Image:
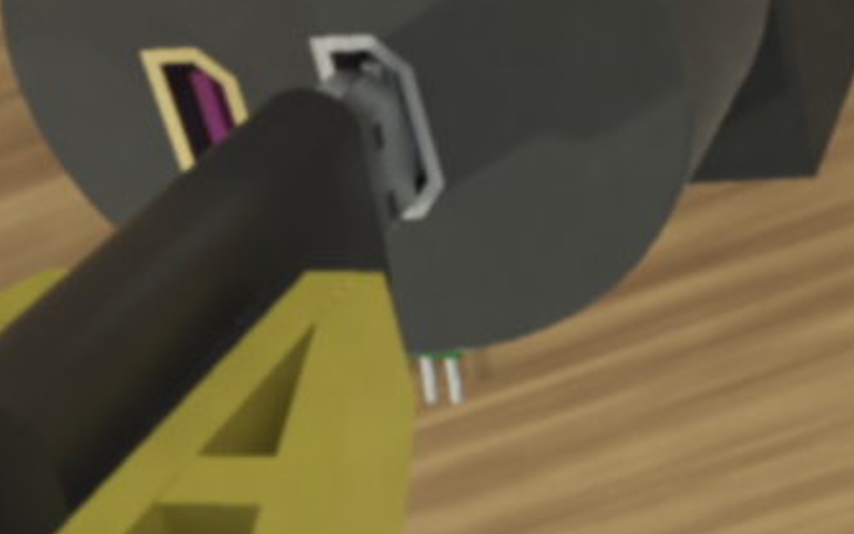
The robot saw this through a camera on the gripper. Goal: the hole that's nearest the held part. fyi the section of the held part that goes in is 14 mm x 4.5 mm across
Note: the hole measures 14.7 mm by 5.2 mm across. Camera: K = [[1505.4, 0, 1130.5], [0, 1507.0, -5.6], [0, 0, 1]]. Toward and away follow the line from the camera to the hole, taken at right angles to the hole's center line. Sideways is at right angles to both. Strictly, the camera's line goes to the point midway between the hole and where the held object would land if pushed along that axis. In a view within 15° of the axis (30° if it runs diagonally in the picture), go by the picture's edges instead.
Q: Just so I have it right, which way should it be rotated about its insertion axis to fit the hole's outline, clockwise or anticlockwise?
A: Anticlockwise
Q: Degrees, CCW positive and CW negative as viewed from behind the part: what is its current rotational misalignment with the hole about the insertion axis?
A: -4°
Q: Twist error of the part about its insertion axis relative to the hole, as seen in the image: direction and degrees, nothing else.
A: clockwise 4°
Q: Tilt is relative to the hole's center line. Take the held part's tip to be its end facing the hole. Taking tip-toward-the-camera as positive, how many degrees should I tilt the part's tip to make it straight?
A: 3 degrees
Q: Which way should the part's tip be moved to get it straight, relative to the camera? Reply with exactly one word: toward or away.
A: toward
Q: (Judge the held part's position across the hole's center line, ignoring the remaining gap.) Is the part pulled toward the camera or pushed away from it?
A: pushed
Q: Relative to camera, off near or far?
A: Far
